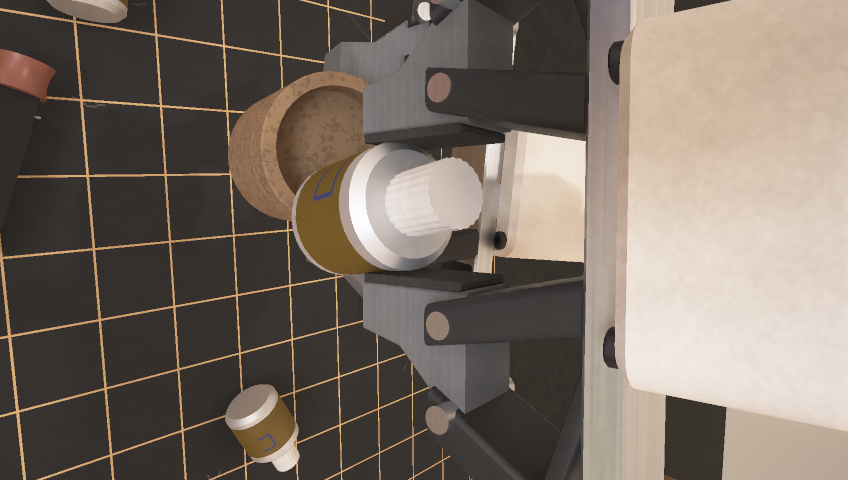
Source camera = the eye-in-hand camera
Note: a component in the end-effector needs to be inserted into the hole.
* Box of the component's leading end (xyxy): [296, 176, 376, 265]
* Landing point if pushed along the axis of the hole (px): [334, 220]

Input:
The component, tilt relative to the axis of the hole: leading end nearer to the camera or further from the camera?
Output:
Nearer

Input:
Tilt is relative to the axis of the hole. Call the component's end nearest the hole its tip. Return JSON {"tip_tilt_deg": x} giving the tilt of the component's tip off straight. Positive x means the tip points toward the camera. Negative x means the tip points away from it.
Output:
{"tip_tilt_deg": 7}
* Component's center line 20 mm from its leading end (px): [389, 209]

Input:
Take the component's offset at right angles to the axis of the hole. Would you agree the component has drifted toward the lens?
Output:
Yes

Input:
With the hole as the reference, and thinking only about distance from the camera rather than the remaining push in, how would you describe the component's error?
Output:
Closer to the camera than the target
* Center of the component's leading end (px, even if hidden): [338, 221]
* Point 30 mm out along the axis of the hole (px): [406, 140]
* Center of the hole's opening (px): [340, 150]
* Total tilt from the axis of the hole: 12 degrees
